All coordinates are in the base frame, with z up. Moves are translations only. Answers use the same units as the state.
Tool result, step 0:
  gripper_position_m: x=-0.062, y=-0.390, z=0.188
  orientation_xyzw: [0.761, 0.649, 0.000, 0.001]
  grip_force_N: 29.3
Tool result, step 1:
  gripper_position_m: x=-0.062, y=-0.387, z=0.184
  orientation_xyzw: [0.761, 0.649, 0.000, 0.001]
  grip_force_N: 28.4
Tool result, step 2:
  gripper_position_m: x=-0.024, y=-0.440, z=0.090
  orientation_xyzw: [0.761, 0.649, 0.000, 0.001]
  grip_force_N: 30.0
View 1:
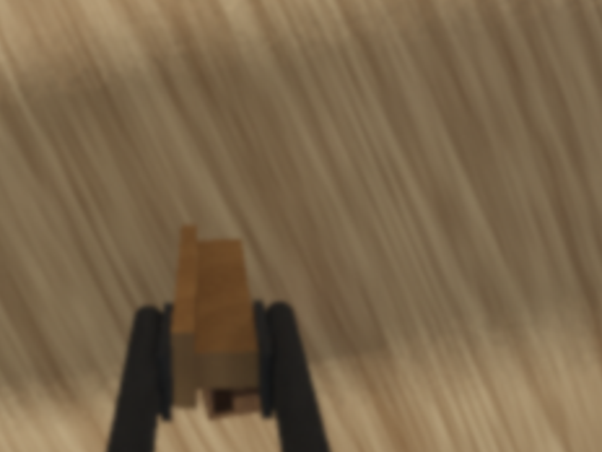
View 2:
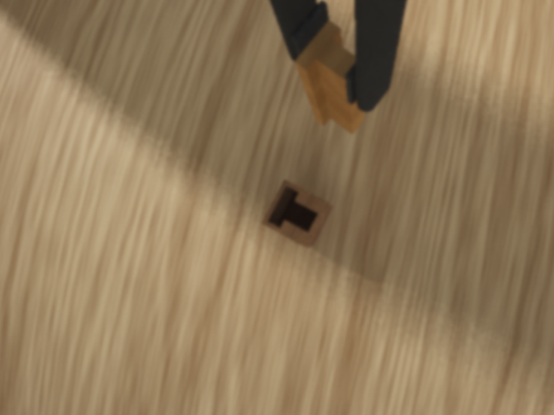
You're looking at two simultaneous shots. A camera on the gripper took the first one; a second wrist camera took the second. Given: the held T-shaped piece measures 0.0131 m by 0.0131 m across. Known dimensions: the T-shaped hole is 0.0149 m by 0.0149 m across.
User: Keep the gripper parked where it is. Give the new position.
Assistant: x=-0.024, y=-0.440, z=0.090

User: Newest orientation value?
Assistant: [0.761, 0.649, 0.000, 0.001]

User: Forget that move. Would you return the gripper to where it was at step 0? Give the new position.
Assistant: x=-0.062, y=-0.390, z=0.188
